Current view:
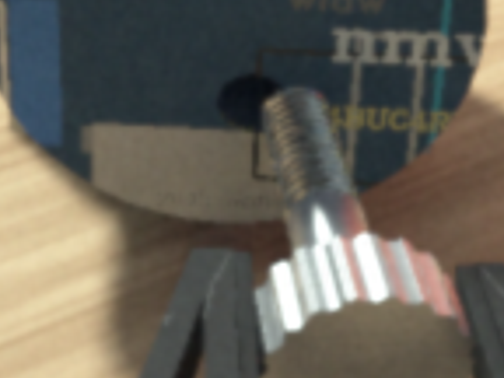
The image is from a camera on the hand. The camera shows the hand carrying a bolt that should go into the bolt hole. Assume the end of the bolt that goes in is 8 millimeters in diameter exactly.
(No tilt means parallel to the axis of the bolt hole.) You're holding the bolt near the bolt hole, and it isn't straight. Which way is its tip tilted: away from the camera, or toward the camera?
toward
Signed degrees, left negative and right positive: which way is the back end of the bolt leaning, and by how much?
+7°
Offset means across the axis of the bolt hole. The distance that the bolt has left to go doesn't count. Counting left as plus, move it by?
4.8 mm
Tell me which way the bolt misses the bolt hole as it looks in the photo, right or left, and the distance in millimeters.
Right, 4.8 millimeters
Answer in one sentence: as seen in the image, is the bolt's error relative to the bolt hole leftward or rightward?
Its error is rightward.
